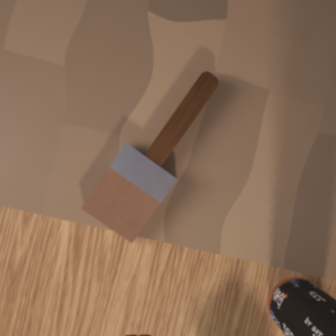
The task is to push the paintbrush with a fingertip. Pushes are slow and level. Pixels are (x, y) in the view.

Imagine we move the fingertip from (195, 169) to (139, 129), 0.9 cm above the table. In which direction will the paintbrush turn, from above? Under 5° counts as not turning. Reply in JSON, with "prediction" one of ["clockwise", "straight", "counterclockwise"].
{"prediction": "counterclockwise"}

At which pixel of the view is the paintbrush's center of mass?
(147, 168)

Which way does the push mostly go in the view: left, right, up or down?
left
